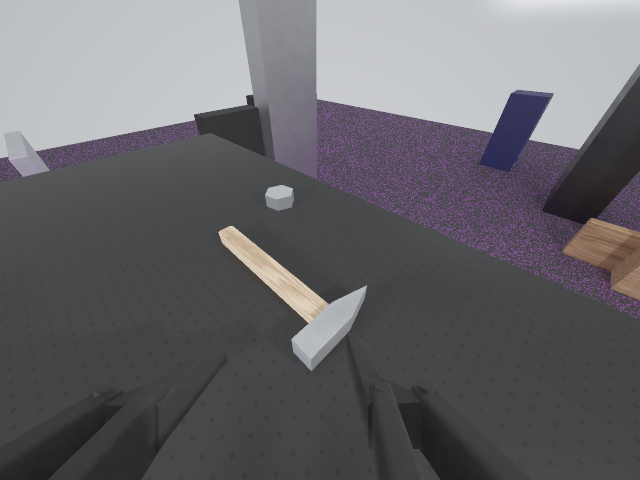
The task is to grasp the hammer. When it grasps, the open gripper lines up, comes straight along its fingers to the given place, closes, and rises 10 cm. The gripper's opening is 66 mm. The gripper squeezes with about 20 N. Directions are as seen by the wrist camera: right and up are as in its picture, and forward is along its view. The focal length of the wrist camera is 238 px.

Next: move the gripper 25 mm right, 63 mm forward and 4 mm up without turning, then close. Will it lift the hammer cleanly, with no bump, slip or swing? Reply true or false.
false
